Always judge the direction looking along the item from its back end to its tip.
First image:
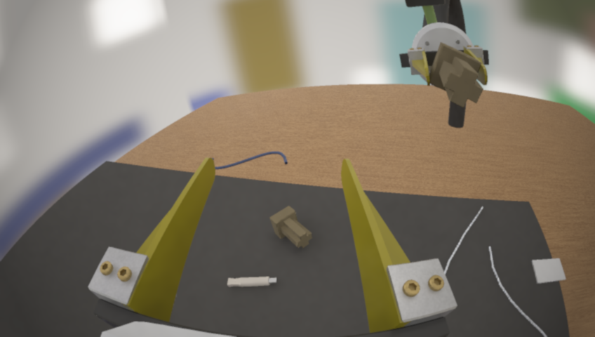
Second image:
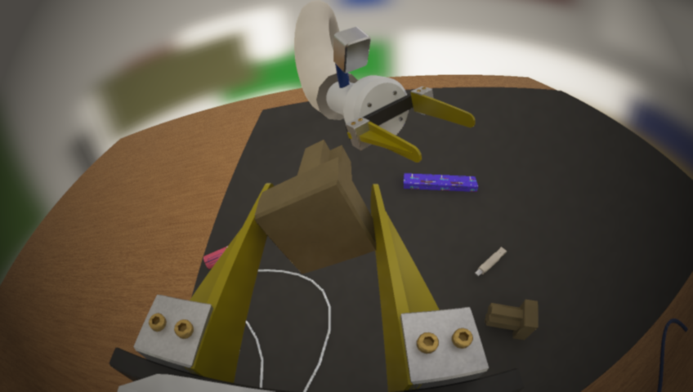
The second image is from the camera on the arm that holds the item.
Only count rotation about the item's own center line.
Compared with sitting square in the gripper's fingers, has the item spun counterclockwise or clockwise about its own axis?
Counterclockwise
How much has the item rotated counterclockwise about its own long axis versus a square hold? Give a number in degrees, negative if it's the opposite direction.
27
